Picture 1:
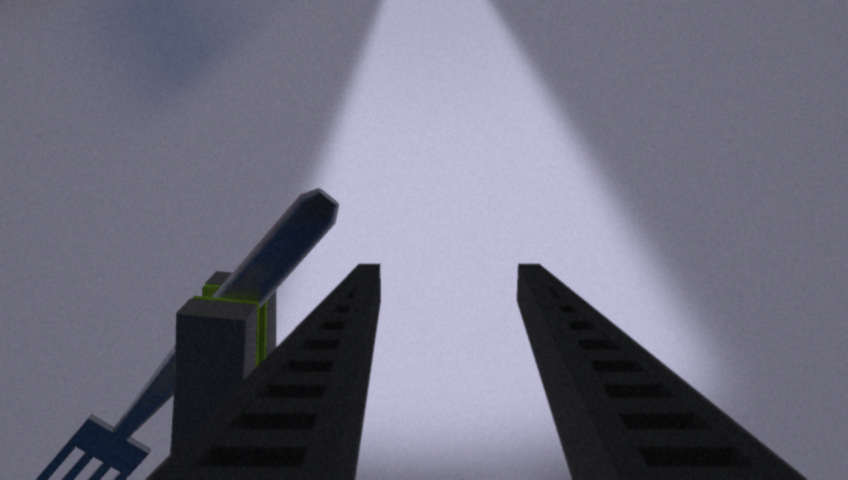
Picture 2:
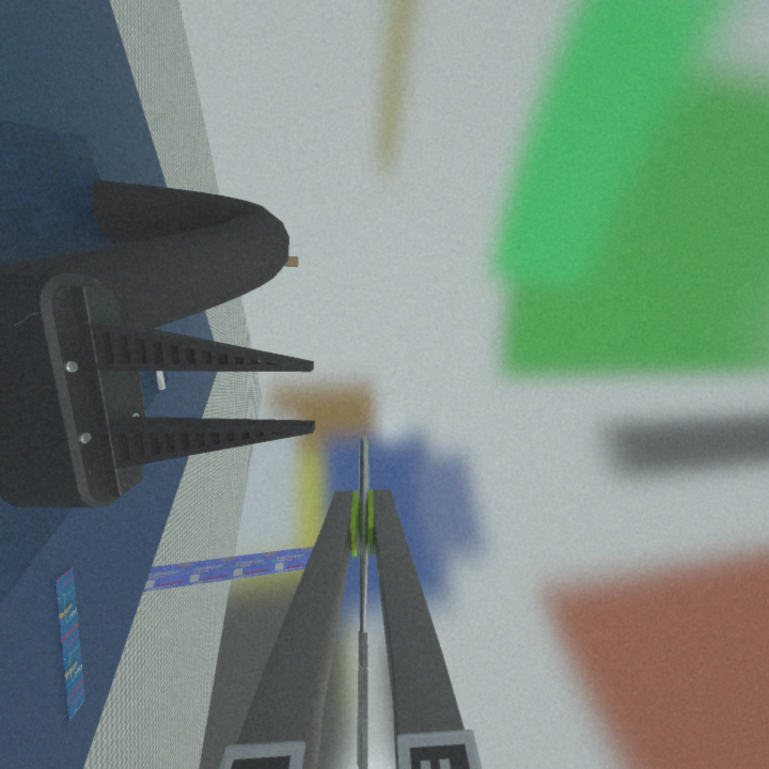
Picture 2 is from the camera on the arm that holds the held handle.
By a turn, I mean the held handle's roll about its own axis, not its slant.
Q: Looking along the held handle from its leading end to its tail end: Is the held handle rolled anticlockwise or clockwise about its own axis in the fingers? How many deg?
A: anticlockwise, 8 degrees
